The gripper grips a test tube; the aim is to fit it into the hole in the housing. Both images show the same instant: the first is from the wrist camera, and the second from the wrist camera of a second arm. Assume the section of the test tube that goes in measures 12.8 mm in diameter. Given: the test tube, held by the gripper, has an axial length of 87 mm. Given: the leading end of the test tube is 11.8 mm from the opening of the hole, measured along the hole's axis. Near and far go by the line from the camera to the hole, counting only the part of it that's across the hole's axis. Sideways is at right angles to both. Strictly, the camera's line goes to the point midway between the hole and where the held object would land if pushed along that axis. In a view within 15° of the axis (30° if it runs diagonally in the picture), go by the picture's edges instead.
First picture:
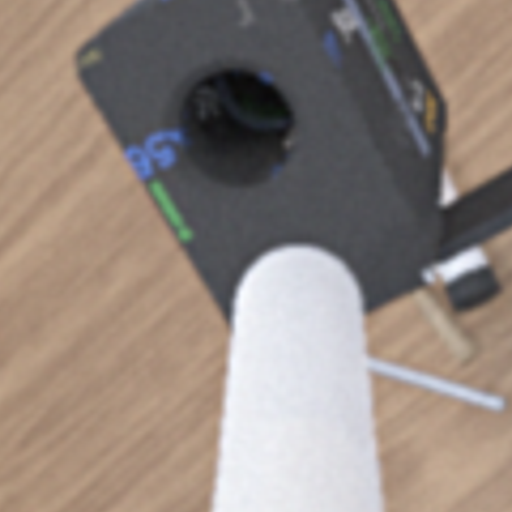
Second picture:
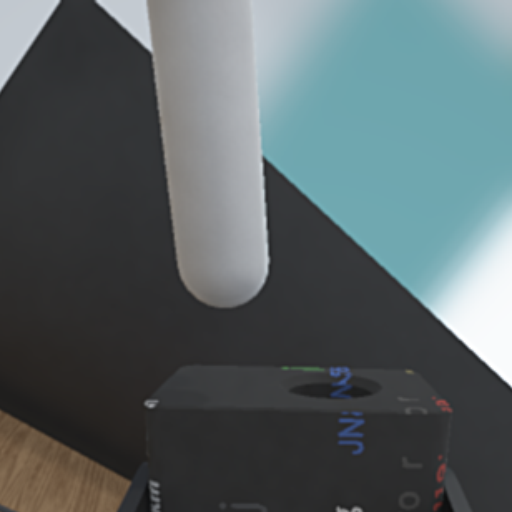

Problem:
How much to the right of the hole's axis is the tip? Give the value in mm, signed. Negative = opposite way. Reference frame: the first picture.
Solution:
12.8
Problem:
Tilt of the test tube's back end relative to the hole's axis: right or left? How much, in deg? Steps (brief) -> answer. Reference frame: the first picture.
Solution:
Tip at (299,287)
30 mm back along its center line: (298,415)
If it were straight, that would be at (261,411)
The difference has a component of 36.0 px right
At about 11.41 px/mm, that's 36.0 / 11.41 = 3.2 mm
Its back end leans asin(3.2 / 30) = 6° that way, so its tip points left
Answer: 6 degrees right
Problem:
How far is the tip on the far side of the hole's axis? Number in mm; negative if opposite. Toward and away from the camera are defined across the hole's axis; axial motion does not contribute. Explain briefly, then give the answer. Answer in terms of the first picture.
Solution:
The first picture: tip at (299,287), hole at (235,132)
The second picture: tip at (227,306), hole at (330,384)
Let g be the gap along the axis, d the offset away from the first picture's camera, and s the offset to the right in the first picture
s ≈ 12.8 mm
In the first picture it looks 10.3 mm out along the axis: 0.3 g + 0.95 d - 0.13 s = 10.3
In the second picture it looks 11.0 mm out along the axis: 0.97 g + 0.18 d - 0.16 s = 11.0
Solving: g = 11.8 mm, d = 8.9 mm
Answer: 8.9
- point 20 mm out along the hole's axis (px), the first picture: (204,186)
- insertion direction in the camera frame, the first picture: [0.11, -0.48, 0.87]
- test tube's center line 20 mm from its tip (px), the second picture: (214,157)
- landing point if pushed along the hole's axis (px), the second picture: (228,384)
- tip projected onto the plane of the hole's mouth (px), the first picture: (310,249)
